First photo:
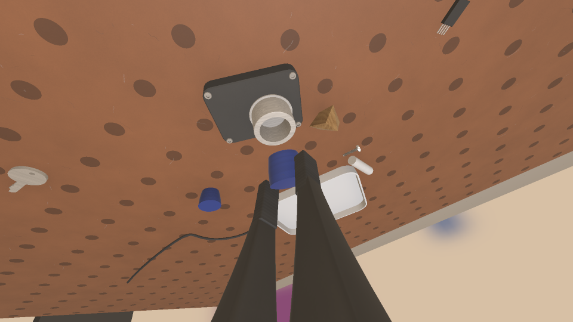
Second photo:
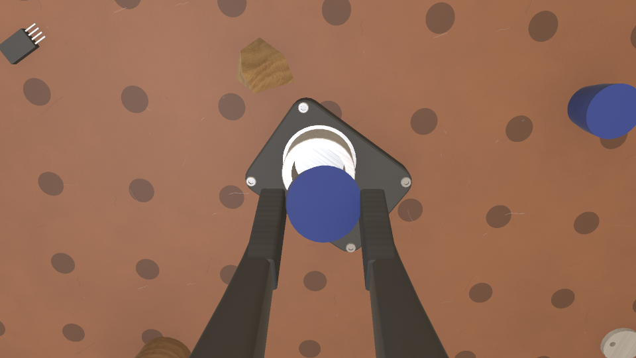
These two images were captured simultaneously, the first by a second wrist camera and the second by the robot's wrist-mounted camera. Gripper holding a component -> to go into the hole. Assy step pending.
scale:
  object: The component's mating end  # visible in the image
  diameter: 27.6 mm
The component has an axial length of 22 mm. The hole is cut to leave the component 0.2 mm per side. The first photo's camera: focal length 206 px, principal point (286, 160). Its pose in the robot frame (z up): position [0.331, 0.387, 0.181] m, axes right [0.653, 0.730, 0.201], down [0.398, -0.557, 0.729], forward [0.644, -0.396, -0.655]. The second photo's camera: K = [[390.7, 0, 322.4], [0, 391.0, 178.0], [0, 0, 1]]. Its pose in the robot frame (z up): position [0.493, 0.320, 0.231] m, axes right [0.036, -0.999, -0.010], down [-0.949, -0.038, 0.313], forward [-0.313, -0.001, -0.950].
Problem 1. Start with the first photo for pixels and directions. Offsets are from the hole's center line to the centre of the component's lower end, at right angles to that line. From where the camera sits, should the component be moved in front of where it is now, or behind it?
behind
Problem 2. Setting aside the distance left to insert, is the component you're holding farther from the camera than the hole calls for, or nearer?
Nearer
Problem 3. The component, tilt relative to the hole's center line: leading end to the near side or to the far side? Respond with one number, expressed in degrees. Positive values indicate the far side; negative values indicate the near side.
-21
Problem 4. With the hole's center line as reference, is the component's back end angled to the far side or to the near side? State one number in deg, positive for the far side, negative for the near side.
21
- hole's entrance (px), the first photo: (275, 130)
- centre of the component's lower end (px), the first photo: (283, 156)
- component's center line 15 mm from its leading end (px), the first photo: (287, 174)
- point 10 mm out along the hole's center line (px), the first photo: (277, 137)
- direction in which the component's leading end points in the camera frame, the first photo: [-0.22, -0.91, 0.35]
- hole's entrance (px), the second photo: (318, 174)
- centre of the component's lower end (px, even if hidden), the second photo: (313, 199)
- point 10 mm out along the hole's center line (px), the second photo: (318, 180)
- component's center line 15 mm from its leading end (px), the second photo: (321, 202)
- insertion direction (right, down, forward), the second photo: [0.01, -0.31, 0.95]
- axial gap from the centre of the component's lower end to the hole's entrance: 33.9 mm
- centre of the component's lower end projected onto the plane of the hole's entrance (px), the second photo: (316, 175)
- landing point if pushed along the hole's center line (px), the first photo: (275, 128)
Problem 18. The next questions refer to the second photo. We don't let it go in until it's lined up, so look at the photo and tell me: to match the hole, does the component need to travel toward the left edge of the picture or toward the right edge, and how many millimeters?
Toward the right edge, 1.3 mm
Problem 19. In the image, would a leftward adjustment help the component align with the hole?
No
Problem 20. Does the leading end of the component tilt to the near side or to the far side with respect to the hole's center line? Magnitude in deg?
17° to the far side
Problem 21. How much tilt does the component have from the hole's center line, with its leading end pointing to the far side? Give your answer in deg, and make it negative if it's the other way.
17
